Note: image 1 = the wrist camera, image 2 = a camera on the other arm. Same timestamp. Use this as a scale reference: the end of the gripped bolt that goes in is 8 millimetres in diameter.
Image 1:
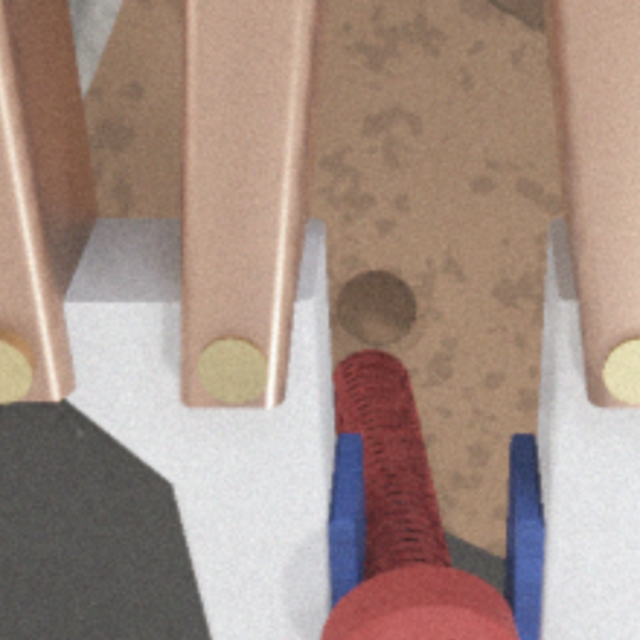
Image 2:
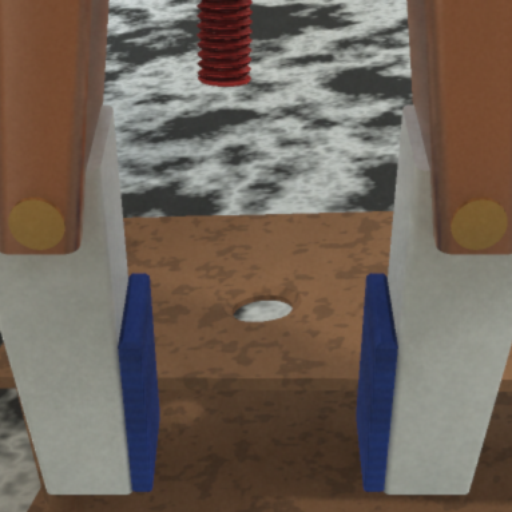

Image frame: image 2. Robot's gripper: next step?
Swing the gripped bolt's tail end 7 degrees left, pivoting on its tip. Shift the gripped bolt 1.9 mm right and 8.7 mm towards the camera. Then guide it straight in.
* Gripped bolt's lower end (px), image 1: (369, 383)
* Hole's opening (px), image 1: (376, 312)
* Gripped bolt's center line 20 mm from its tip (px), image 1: (391, 502)
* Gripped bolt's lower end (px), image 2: (224, 80)
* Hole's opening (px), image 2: (261, 303)
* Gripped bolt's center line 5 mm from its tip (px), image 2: (224, 44)
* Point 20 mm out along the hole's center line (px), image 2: (248, 178)
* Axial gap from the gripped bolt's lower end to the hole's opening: 31.9 mm
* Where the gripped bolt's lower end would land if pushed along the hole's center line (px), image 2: (247, 280)
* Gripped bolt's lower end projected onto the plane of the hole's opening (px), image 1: (379, 239)
